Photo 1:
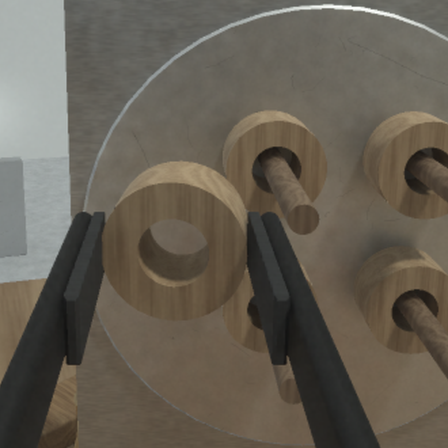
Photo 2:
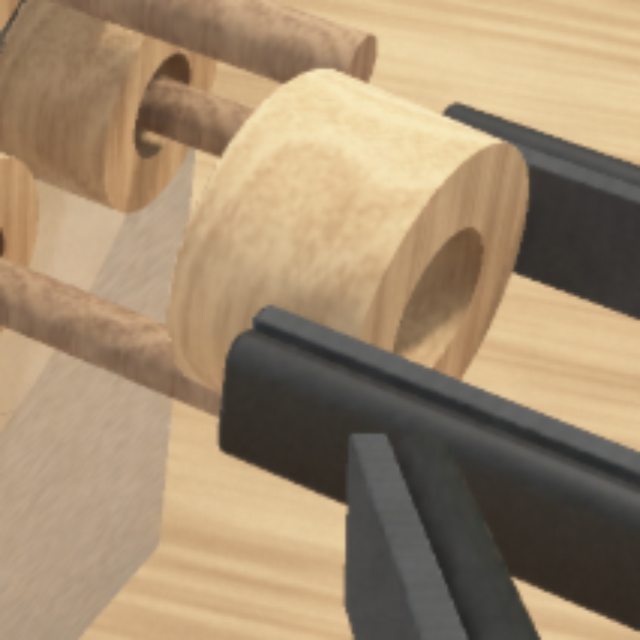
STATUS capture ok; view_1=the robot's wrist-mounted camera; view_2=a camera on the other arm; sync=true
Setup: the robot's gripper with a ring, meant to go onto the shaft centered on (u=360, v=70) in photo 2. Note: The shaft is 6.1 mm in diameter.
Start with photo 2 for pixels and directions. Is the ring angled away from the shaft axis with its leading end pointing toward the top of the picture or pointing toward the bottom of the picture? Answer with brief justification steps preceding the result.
Leading end at (264, 226)
10 mm back along its center line: (383, 281)
If it were straight, that would be at (390, 274)
The difference has a component of 8.7 px toward the bottom of the picture
At about 14.22 px/mm, that's 8.7 / 14.22 = 0.6 mm
Its tail end leans asin(0.6 / 10) = 3° that way, so its leading end points toward the top of the picture
So: up
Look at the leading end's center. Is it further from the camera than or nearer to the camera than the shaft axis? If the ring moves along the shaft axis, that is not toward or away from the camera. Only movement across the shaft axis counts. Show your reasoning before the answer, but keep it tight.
Photo 2: leading end at (264, 226), shaft at (360, 70)
Photo 1: leading end at (181, 224), shaft at (303, 219)
Let g be the gap along the axis, d the offset away from photo 2's camera, and s the offset downward in photo 2
s ≈ 13.5 mm
In photo 2 it looks -2.6 mm out along the axis: 0.95 g + 0.32 d - 0.01 s = -2.6
In photo 1 it looks -9.5 mm out along the axis: 0.37 g + 0.85 d + 0.39 s = -9.5
Solving: g = 3.8 mm, d = -19.0 mm
So: nearer
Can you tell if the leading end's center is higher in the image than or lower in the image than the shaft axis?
lower
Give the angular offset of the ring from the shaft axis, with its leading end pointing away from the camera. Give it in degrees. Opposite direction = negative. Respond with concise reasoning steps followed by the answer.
Leading end at (264, 226)
10 mm back along its center line: (383, 281)
If it were straight, that would be at (390, 274)
The difference has a component of 3.4 px nearer to the camera
At about 4.01 px/mm, that's 3.4 / 4.01 = 0.8 mm
Its tail end leans asin(0.8 / 10) = 5° that way, so its leading end points further from the camera
So: 5
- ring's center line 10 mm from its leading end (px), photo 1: (175, 243)
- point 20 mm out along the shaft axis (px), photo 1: (325, 259)
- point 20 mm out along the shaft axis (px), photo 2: (596, 152)
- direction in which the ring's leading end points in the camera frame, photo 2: [-0.79, -0.40, 0.46]
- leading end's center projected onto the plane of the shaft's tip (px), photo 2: (219, 208)
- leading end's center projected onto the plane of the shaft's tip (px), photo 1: (181, 218)
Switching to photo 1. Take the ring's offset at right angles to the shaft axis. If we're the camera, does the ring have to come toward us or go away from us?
away from us
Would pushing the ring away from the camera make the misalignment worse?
No
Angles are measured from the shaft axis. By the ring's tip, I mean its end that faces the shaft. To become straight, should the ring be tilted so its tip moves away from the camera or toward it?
It should be tilted so its tip moves toward the camera.
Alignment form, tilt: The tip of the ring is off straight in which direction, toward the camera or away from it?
The tip is off straight by 2° away from the camera.
